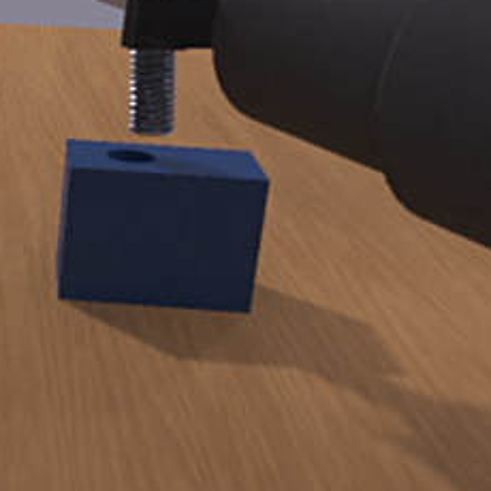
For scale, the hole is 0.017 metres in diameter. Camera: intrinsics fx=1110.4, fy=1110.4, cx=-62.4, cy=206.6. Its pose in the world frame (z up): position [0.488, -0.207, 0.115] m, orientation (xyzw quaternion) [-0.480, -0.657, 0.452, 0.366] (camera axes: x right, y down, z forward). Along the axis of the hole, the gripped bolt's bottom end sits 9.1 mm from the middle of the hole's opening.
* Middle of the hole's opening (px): (131, 156)
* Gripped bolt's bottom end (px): (151, 131)
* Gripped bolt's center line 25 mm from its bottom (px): (153, 59)
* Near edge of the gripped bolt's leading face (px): (151, 136)
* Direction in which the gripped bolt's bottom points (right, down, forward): [0.03, 0.95, 0.30]
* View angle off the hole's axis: 74.5 degrees
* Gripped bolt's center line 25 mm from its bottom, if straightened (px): (160, 59)
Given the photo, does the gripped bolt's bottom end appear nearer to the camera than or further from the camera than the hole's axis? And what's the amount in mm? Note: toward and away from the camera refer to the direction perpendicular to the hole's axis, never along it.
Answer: Can't tell exactly from this view: somewhere between 2.0 mm nearer and 10.0 mm further. A closer look or another angle would help.
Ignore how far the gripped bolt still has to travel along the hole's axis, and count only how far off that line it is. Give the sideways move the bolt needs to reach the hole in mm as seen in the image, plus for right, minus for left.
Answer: -6.0 mm
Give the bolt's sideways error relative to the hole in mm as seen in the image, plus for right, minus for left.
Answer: +6.0 mm
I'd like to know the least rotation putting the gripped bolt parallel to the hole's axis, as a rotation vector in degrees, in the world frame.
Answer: [-5, 0, 0]
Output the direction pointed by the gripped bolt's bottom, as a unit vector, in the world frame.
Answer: [0.01, 0.09, -1.00]
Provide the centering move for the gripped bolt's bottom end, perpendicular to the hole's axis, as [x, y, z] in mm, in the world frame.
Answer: [2.3, -5.9, 0.0]
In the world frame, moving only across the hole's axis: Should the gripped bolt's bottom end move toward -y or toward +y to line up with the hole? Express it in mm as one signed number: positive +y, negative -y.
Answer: -5.9
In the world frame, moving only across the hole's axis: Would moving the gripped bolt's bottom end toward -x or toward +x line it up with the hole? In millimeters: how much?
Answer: Can't tell exactly from this view: probably between 7.0 mm -x and 5.0 mm +x. I'd look again from closer, or from another side.
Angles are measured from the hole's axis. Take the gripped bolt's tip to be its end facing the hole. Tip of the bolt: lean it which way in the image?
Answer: Left
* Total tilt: 5.0 degrees
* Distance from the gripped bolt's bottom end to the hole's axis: 6.3 mm
